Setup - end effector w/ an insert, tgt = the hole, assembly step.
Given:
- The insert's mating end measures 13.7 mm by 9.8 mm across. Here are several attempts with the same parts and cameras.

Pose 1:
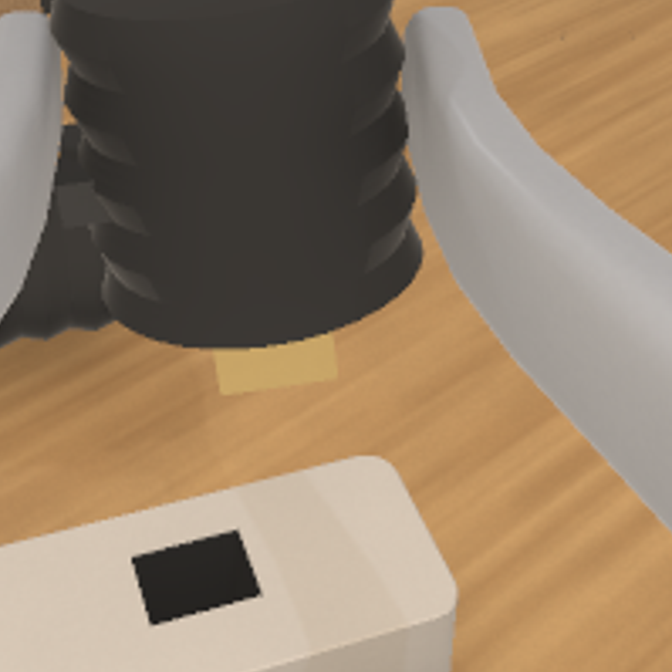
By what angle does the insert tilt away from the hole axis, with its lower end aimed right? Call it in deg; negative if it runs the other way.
+8
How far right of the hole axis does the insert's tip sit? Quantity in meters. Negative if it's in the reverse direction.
+0.0096
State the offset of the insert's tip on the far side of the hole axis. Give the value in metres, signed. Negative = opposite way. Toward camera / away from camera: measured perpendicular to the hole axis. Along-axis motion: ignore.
+0.0005
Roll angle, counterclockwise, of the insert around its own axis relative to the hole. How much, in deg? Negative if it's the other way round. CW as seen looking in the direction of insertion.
-14
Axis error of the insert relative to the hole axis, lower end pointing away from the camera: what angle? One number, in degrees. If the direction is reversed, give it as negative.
-2
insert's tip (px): (276, 359)
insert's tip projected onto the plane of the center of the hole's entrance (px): (271, 572)

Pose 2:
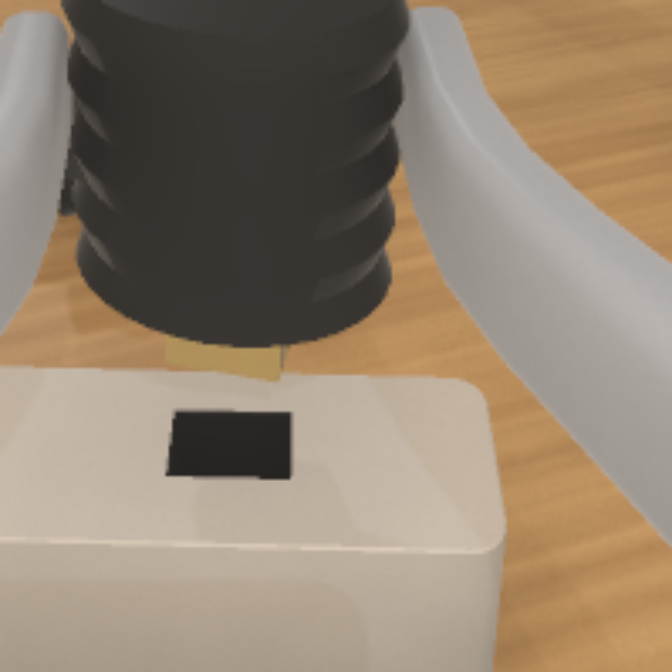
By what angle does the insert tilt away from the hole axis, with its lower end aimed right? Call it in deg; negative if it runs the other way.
0
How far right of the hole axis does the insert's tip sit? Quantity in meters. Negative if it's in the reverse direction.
+0.0002
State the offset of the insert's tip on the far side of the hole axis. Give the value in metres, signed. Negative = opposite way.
+0.0060
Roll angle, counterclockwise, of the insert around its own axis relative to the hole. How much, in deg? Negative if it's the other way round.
-11
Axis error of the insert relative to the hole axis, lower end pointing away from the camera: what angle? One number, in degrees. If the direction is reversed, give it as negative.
+5
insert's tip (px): (232, 344)
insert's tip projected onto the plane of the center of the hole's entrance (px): (232, 407)

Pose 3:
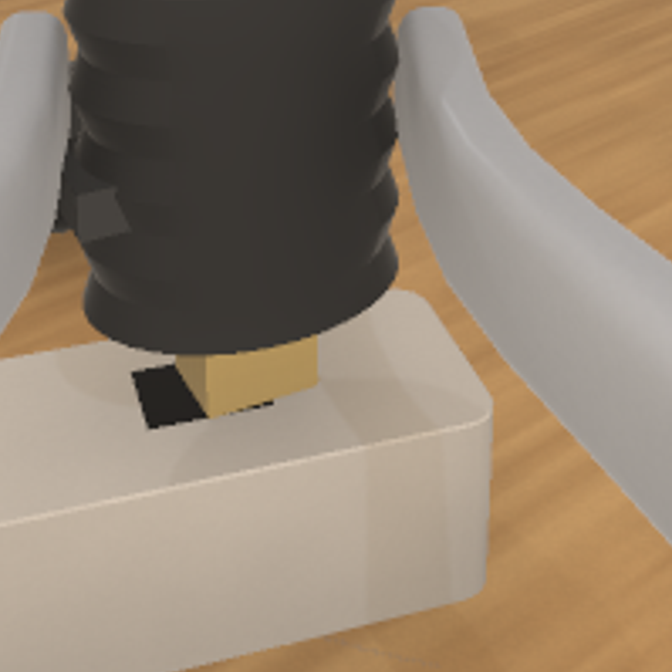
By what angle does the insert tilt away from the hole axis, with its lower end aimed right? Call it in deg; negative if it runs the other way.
0
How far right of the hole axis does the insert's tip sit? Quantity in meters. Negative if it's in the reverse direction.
+0.0053
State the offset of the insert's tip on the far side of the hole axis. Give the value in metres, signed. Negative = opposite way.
+0.0008
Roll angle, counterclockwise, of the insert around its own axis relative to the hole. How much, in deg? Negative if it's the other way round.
+9
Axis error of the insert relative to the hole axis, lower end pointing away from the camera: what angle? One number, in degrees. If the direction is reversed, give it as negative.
-1
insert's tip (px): (246, 379)
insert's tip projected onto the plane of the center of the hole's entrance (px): (246, 381)

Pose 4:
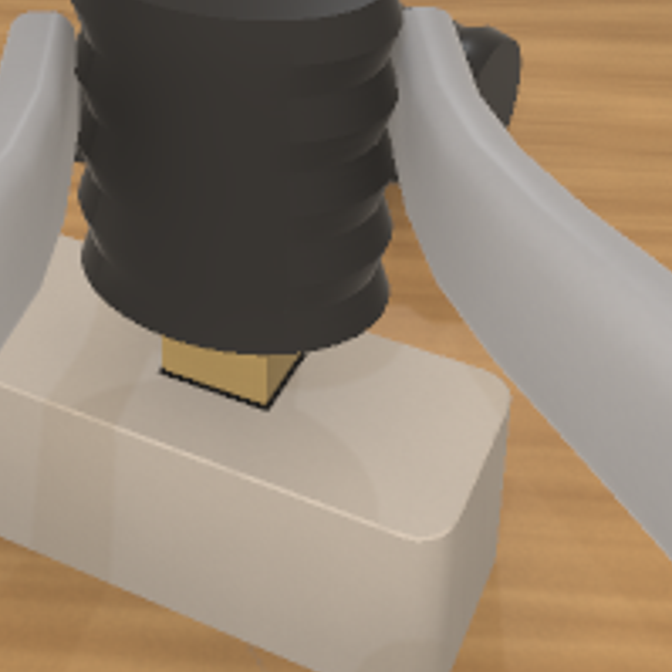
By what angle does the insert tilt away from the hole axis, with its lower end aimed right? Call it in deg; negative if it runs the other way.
0
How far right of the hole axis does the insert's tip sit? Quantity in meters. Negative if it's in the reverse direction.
0.0000
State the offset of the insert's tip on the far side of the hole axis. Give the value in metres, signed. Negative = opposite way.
+0.0001
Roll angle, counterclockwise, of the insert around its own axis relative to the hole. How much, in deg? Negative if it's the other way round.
0
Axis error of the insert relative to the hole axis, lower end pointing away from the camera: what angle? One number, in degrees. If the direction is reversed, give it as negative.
0
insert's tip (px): (232, 362)
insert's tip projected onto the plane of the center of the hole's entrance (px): (232, 363)

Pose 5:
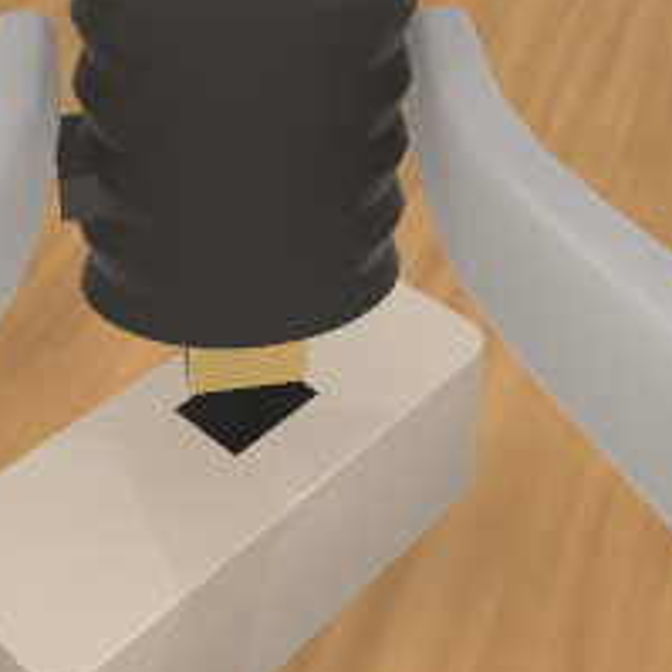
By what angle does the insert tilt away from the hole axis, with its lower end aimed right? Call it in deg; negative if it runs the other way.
0
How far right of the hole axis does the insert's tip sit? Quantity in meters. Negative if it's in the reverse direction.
-0.0008
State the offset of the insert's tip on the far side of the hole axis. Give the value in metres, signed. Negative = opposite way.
-0.0017
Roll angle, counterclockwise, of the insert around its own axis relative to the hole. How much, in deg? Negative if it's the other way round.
-35
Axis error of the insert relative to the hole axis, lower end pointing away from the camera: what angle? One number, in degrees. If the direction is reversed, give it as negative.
0
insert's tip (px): (241, 359)
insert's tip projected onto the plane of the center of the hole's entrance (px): (240, 411)

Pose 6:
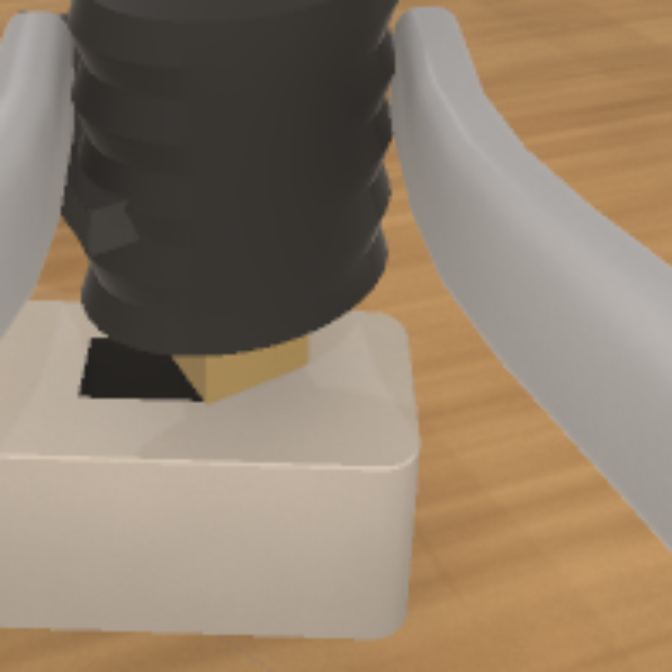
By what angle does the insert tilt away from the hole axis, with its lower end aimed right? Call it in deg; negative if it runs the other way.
+1
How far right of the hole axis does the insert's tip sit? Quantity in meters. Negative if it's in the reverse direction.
+0.0109
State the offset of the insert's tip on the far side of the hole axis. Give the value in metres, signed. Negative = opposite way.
+0.0005
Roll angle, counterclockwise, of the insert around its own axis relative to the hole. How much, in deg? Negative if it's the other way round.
+31
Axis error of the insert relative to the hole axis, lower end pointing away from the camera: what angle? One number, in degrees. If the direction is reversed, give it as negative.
+2
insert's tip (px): (238, 361)
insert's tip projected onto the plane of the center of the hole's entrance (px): (238, 364)

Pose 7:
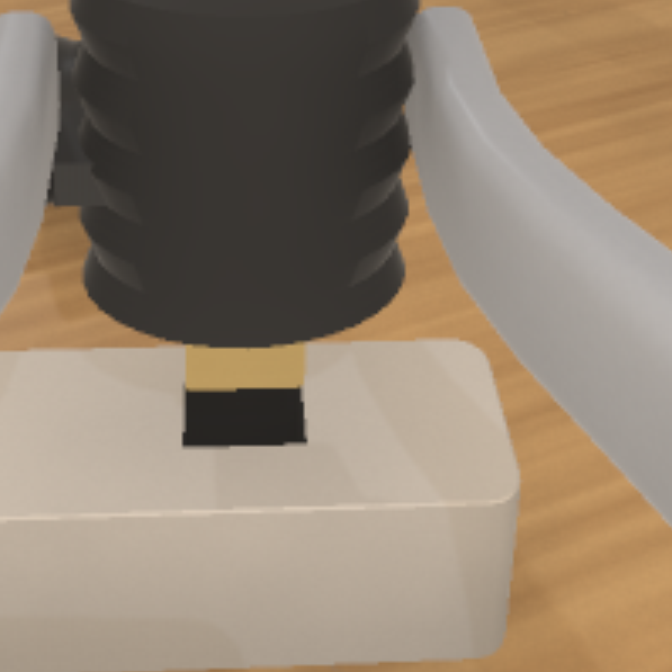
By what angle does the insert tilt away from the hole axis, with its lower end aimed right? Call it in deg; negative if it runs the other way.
0
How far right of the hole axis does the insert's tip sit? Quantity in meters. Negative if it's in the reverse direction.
0.0000
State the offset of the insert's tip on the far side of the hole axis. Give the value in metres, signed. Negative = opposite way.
0.0000
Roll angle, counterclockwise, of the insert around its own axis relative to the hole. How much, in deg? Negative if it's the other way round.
0
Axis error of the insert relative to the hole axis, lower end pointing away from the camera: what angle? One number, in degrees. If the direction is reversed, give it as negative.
0
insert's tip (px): (244, 361)
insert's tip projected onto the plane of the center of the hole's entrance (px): (243, 413)

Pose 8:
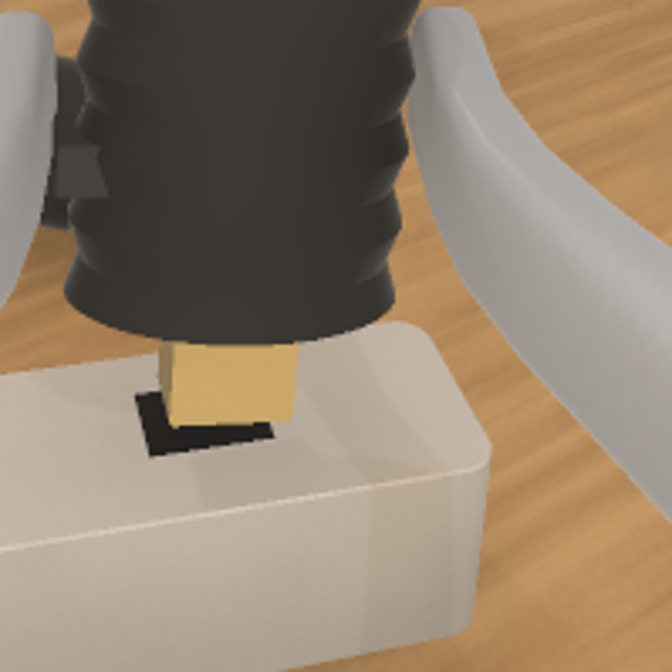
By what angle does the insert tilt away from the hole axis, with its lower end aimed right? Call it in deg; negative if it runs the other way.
-2
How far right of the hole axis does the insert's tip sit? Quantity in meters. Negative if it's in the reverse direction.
+0.0023
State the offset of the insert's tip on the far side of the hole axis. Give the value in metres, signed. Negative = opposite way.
-0.0044
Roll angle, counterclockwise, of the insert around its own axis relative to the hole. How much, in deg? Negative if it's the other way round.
-3
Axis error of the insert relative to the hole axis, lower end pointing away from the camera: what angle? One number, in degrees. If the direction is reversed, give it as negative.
-11
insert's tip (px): (223, 402)
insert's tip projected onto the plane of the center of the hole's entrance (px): (221, 442)
